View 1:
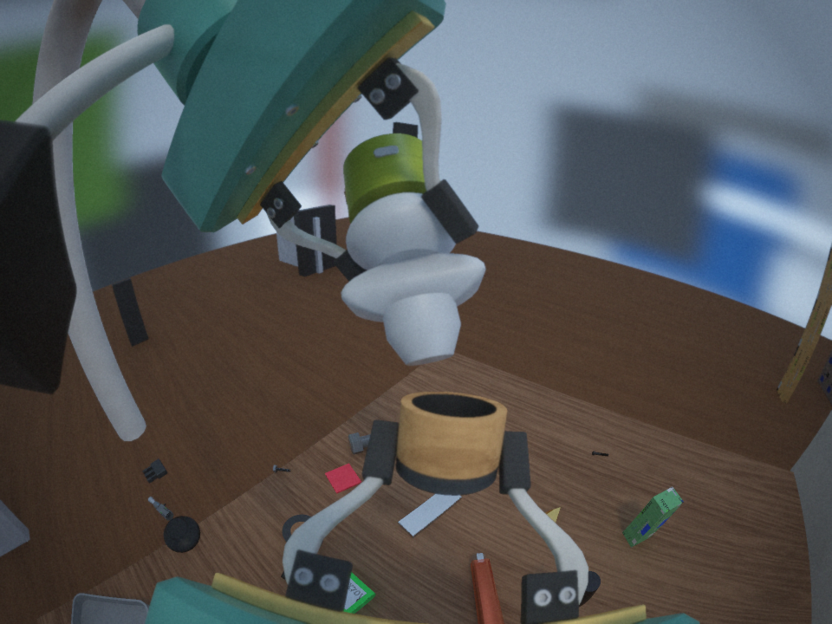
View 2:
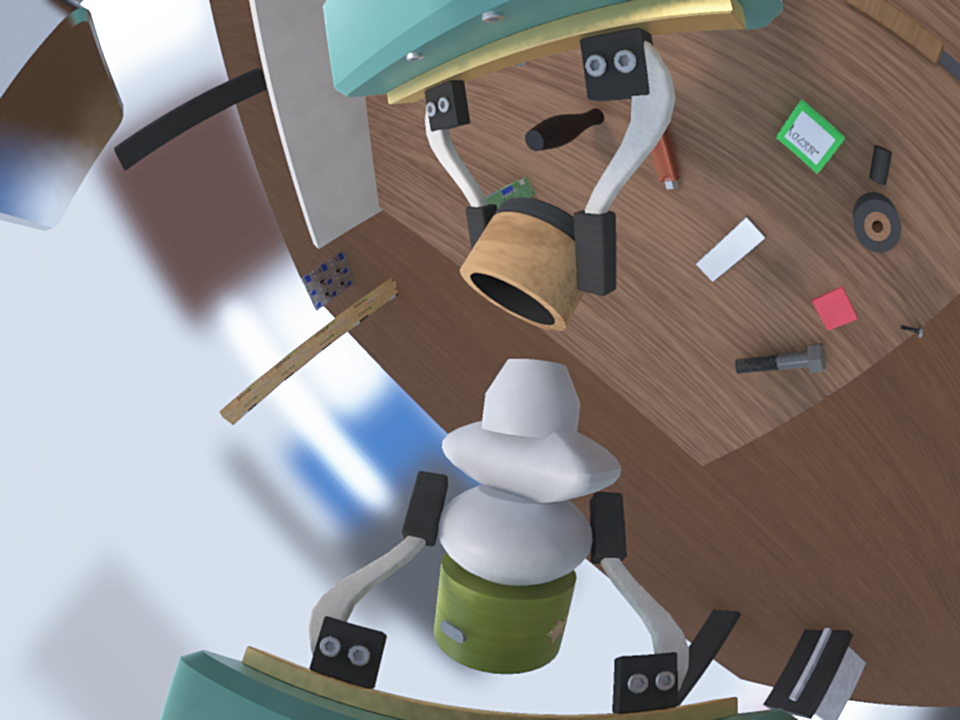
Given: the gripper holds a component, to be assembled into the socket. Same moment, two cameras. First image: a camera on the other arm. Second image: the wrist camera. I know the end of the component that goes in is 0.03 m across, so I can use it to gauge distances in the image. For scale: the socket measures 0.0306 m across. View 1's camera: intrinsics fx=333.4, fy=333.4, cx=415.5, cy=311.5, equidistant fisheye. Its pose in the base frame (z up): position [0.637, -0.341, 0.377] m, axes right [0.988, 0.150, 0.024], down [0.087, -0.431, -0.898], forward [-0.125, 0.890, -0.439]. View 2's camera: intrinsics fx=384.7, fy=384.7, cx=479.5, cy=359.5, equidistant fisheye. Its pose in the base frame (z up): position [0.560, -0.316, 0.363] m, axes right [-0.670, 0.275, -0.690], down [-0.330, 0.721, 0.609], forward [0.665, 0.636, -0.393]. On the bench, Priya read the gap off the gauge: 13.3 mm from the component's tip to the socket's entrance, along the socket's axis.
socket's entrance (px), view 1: [454, 404]
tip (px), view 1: [429, 360]
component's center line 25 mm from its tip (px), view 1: [417, 300]
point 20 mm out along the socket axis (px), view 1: [460, 349]
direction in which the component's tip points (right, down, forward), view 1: [0.20, 0.94, -0.27]
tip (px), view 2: [536, 363]
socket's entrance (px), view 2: [512, 299]
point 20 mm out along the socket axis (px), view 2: [480, 354]
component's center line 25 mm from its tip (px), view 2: [527, 442]
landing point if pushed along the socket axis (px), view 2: [556, 327]
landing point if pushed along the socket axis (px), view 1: [426, 393]
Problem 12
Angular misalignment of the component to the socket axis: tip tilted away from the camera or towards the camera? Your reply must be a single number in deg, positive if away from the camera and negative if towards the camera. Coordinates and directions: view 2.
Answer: 1
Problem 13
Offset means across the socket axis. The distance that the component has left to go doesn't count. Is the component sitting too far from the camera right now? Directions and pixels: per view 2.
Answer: Yes
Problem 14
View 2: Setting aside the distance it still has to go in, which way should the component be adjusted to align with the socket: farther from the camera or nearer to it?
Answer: Nearer
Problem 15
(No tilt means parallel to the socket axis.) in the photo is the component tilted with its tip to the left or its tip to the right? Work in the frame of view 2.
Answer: left
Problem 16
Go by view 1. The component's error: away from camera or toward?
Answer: Away from the camera.
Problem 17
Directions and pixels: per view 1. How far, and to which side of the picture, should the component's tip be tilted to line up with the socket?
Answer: 18° to the left
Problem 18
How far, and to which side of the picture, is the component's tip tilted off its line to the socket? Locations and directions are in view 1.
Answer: 18° to the right
